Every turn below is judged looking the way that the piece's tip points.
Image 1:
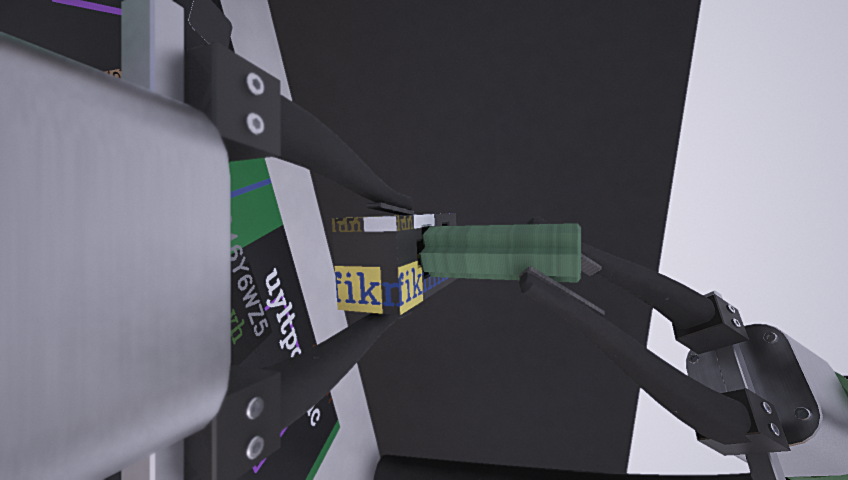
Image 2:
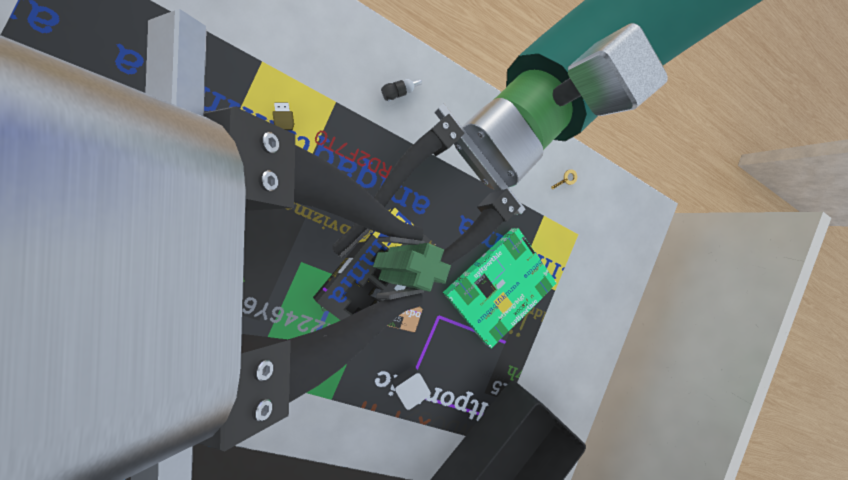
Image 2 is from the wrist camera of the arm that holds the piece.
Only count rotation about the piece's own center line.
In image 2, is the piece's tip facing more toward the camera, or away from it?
away
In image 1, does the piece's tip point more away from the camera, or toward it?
away
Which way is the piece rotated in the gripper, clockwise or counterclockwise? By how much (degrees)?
clockwise, 19°
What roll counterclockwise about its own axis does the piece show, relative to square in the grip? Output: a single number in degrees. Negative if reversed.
-19
